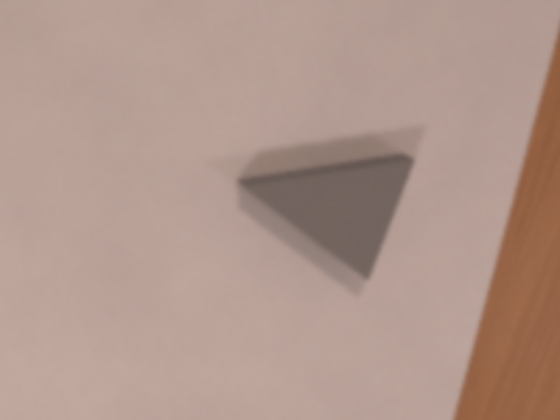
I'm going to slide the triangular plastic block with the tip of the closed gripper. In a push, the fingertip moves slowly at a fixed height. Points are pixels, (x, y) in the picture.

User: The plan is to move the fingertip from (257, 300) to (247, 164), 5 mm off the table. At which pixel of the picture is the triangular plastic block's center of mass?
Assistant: (337, 206)

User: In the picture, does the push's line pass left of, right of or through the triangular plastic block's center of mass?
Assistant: Left of it

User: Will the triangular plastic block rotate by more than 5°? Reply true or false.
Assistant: true
